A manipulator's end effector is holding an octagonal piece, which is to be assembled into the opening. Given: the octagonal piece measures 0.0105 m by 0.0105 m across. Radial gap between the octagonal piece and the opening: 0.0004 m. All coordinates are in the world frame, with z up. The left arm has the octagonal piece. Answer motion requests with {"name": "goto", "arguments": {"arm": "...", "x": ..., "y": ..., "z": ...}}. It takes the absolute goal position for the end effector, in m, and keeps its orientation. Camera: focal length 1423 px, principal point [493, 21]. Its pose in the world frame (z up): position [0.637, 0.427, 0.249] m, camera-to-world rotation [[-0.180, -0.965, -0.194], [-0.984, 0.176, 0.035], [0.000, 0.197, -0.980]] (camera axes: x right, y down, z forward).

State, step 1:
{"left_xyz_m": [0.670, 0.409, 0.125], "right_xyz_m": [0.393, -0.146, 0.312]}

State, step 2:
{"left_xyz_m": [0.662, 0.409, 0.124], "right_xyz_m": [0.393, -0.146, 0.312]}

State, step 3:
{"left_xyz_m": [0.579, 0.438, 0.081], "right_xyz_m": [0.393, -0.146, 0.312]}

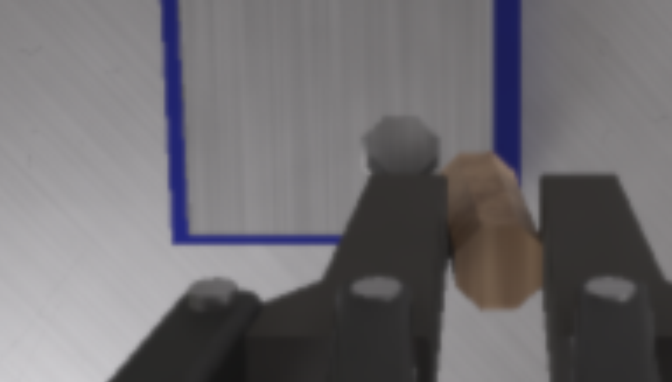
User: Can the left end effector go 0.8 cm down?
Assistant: {"name": "goto", "arguments": {"arm": "left", "x": 0.579, "y": 0.438, "z": 0.073}}
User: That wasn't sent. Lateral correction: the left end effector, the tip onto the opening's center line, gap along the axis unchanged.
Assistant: {"name": "goto", "arguments": {"arm": "left", "x": 0.577, "y": 0.451, "z": 0.081}}
